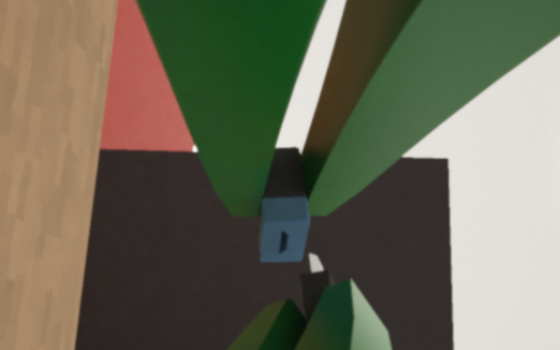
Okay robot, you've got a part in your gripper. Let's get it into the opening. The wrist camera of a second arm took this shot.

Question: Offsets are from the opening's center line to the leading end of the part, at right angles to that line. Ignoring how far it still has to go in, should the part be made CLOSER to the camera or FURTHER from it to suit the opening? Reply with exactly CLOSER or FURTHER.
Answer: CLOSER
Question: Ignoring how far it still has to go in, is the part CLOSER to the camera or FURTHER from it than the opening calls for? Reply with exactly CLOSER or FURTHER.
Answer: FURTHER
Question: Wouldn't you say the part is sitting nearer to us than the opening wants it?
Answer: No
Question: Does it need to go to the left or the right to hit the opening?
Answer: left
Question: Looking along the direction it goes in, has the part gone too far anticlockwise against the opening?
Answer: Yes
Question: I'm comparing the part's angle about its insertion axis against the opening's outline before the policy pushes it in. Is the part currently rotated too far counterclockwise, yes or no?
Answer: Yes.
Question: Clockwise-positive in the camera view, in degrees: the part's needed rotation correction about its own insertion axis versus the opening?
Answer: 19°
